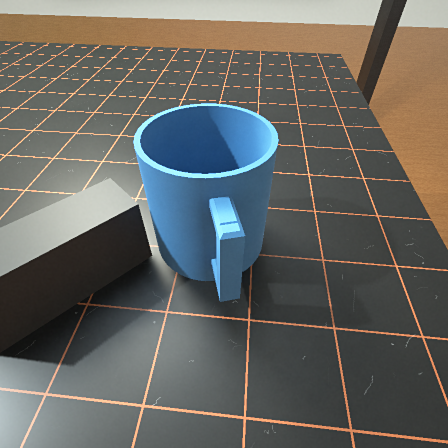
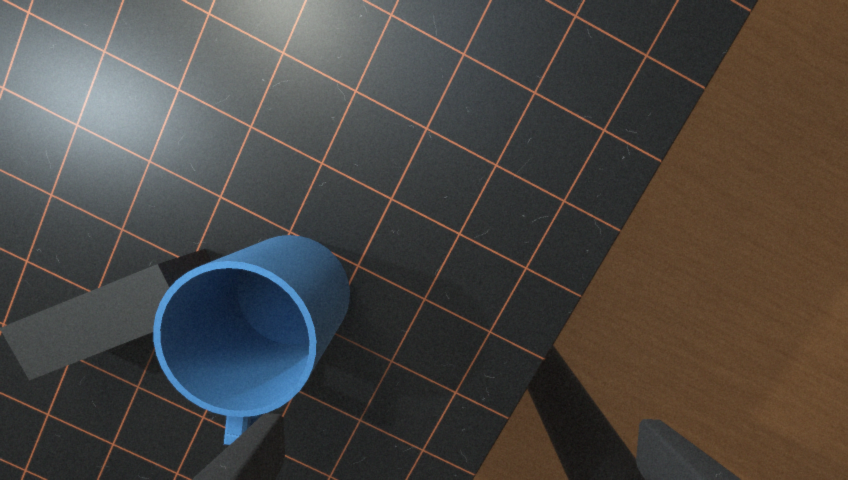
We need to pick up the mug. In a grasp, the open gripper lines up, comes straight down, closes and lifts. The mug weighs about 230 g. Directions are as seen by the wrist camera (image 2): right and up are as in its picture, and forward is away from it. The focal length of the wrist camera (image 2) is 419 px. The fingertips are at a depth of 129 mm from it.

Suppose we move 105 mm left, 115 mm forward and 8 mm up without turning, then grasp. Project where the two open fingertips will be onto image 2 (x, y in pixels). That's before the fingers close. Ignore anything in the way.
(170, 330) and (356, 333)

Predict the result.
It's held firmly, and lifts cleanly.

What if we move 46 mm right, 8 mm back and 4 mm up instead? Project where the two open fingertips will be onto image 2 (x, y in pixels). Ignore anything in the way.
(432, 436) and (810, 442)

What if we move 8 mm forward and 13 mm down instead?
(292, 465) and (625, 471)

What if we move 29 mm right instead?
(377, 436) and (731, 441)

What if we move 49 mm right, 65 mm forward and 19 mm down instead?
(436, 412) and (671, 415)

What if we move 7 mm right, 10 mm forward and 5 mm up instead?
(314, 407) and (641, 411)

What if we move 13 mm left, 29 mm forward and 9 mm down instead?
(276, 422) and (563, 427)

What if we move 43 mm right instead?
(424, 436) and (778, 441)
